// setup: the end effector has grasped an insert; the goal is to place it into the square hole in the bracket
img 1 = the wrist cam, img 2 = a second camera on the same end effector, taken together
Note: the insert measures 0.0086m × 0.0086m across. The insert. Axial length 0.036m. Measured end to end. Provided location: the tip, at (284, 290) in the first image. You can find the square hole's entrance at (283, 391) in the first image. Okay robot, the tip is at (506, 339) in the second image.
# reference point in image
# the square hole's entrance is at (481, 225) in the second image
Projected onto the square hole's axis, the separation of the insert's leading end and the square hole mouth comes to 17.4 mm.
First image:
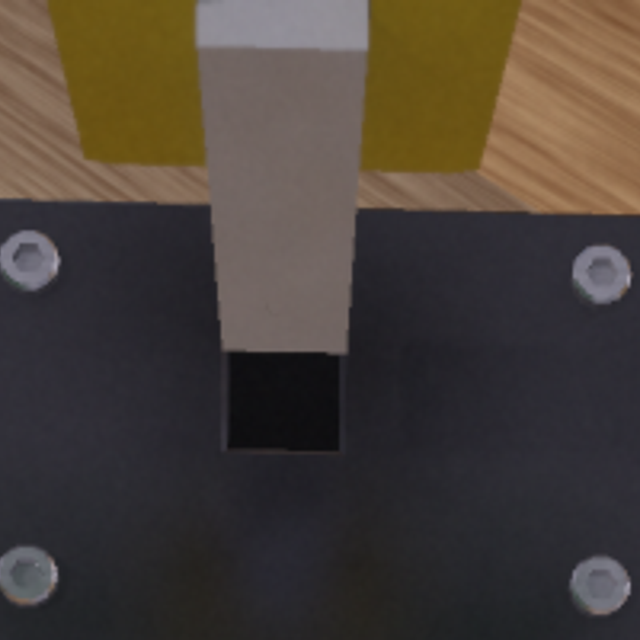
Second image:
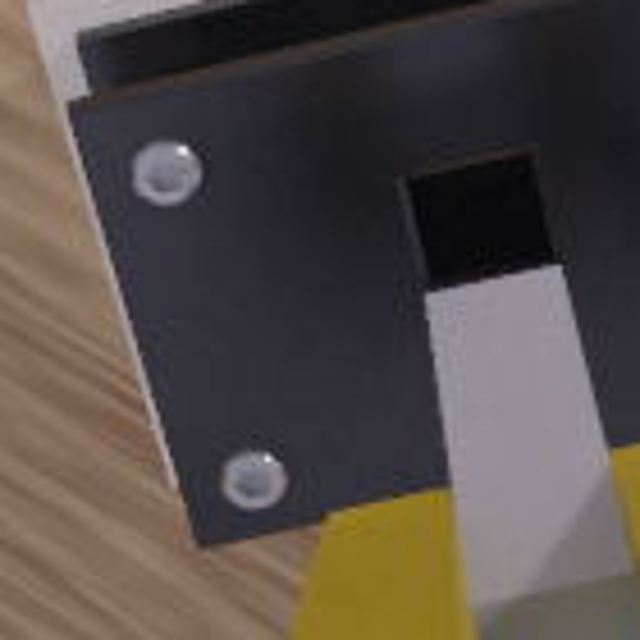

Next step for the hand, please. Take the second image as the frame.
It's lined up and straight, so guide it straight in.
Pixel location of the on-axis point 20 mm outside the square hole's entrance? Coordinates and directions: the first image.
(284, 273)
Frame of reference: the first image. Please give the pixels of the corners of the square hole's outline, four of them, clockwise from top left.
(227, 334), (340, 337), (339, 449), (227, 446)
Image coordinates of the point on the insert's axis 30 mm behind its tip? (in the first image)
(283, 35)
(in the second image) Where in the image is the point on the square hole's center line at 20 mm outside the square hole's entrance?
(510, 358)
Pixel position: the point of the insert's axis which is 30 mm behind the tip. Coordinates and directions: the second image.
(556, 594)
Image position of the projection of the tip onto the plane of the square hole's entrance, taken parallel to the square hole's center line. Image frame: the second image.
(481, 225)
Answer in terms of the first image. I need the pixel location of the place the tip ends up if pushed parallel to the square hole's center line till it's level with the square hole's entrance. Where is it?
(283, 391)
